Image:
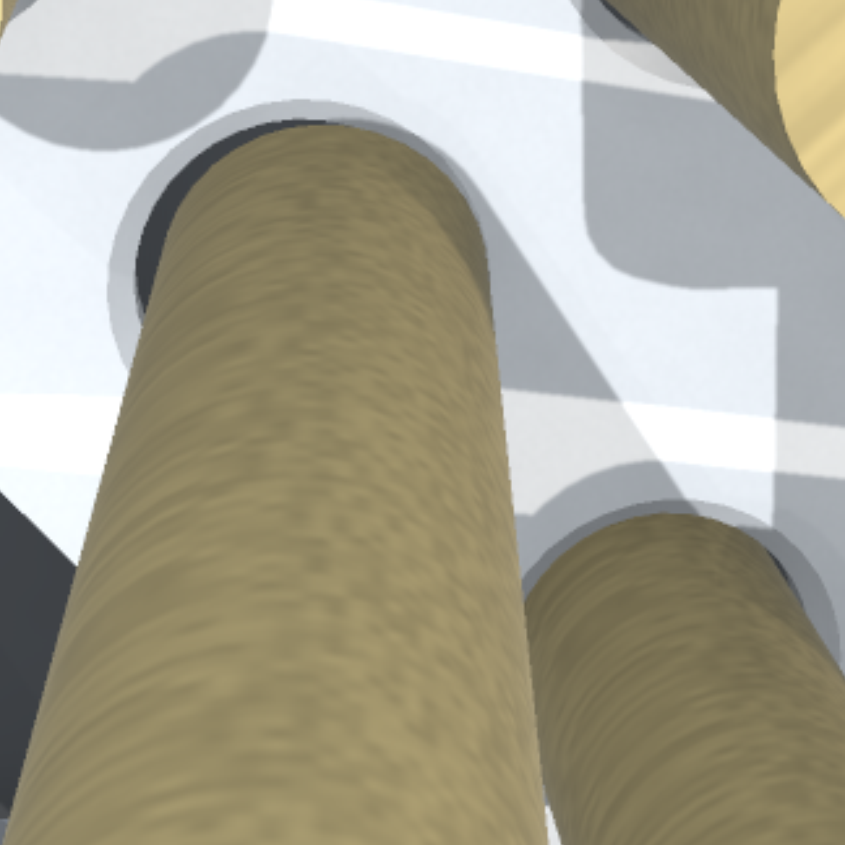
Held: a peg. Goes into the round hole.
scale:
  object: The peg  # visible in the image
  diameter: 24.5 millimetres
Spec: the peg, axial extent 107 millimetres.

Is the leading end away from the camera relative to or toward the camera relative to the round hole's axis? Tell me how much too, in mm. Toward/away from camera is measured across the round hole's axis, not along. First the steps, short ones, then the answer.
Leading end at [325, 279], round hole at [300, 286]
Gap along the axis ≈ 5.8 mm
Pushed straight in, it lands at [320, 257]
Its miss has a component of 24.1 px toward the camera
Scale that way ≈ 12.45 px/mm
Offset = 24.1 / 12.45 = 1.9 mm
So: toward, 1.9 mm

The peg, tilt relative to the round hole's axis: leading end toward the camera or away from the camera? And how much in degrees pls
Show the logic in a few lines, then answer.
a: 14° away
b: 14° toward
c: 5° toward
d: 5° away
Leading end at [325, 279]
50 mm back along its center line: [295, 660]
If it were straight, that would be at [386, 569]
The difference has a component of 73.2 px away from the camera
At about 17.93 px/mm, that's 73.2 / 17.93 = 4.1 mm
Its tail end leans asin(4.1 / 50) = 5° that way, so its leading end points toward the camera
So: c

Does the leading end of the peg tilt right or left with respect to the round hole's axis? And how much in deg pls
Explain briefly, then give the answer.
Leading end at [325, 279]
50 mm back along its center line: [295, 660]
If it were straight, that would be at [386, 569]
The difference has a component of 107.8 px left
At about 19.33 px/mm, that's 107.8 / 19.33 = 5.6 mm
Its tail end leans asin(5.6 / 50) = 6° that way, so its leading end points right
So: right, 6°

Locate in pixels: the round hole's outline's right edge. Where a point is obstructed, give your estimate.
[461, 252]

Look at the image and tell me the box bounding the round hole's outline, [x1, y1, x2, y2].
[134, 125, 463, 442]

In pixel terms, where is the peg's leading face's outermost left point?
[163, 306]

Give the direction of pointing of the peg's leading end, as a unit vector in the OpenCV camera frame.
[-0.04, -0.25, 0.97]
